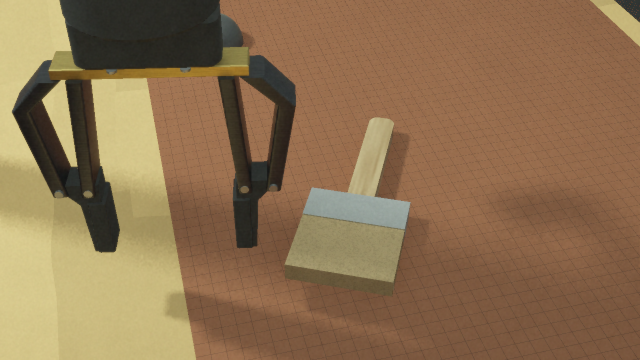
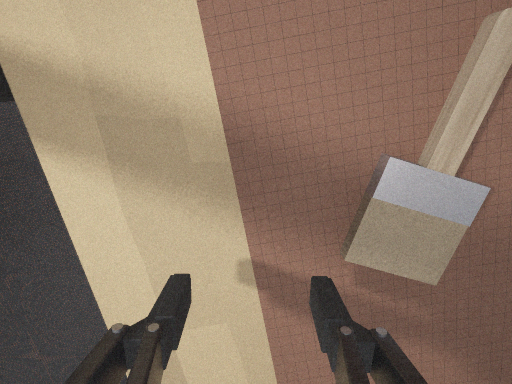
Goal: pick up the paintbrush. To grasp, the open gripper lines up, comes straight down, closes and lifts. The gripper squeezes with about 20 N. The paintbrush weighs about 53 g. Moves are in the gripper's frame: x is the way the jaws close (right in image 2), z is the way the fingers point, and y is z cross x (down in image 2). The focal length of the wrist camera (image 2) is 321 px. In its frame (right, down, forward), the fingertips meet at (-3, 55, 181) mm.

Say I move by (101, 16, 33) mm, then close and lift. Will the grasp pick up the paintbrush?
No.

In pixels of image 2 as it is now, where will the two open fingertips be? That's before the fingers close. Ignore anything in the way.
(350, 282) and (448, 284)

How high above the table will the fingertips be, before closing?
6 mm
